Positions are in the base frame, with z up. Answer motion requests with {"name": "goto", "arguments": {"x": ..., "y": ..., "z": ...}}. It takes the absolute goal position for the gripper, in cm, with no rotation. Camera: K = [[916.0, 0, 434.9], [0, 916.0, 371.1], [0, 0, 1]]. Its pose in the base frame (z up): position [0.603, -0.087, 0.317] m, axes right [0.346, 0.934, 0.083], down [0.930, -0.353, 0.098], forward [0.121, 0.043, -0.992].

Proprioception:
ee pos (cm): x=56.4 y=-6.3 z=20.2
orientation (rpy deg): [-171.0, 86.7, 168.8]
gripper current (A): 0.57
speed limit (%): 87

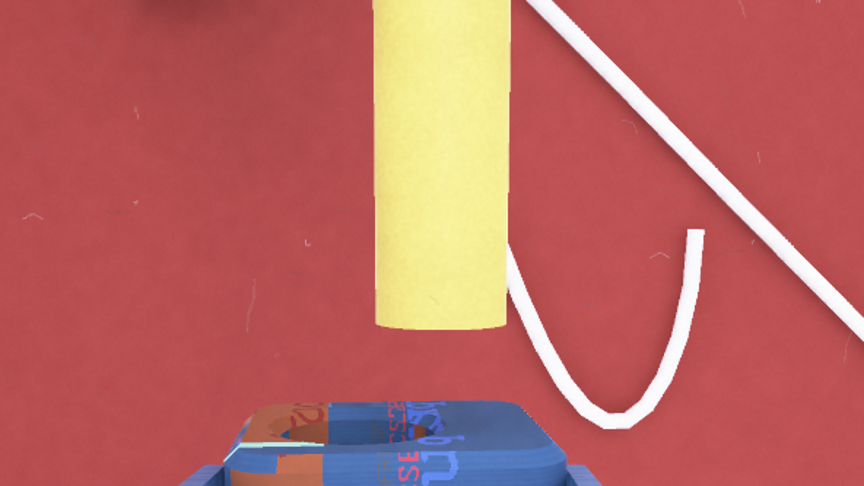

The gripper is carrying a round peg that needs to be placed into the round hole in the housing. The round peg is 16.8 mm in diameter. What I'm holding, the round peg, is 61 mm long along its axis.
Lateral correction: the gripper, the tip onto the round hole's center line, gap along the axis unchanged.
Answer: {"name": "goto", "arguments": {"x": 56.0, "y": -7.3, "z": 19.6}}
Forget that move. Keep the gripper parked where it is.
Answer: {"name": "goto", "arguments": {"x": 56.4, "y": -6.3, "z": 20.2}}
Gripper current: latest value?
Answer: 0.57 A
